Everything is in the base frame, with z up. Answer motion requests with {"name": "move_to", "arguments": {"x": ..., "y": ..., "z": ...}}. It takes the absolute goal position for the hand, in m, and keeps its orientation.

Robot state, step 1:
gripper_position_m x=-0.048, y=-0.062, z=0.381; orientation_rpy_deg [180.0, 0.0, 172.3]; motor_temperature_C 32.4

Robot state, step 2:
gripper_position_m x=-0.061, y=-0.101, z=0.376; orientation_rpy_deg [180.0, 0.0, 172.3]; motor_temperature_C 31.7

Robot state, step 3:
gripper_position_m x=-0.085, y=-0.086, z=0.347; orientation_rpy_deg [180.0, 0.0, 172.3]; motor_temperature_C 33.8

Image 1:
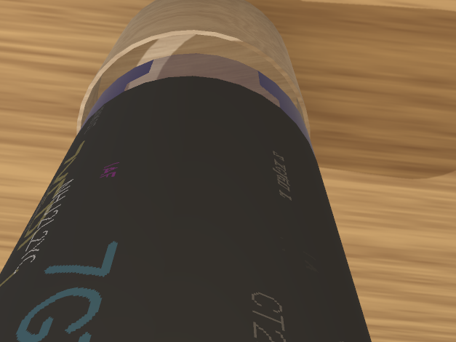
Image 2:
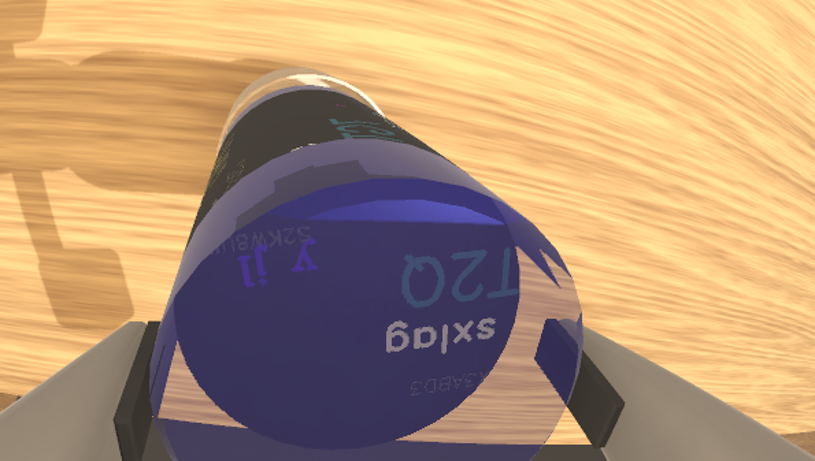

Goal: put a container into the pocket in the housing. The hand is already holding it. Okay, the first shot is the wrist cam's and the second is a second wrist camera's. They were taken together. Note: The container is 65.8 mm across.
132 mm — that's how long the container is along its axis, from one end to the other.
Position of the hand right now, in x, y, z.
x=-0.085, y=-0.086, z=0.347
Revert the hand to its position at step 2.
{"name": "move_to", "arguments": {"x": -0.061, "y": -0.101, "z": 0.376}}
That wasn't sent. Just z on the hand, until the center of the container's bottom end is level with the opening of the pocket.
{"name": "move_to", "arguments": {"x": -0.085, "y": -0.086, "z": 0.335}}
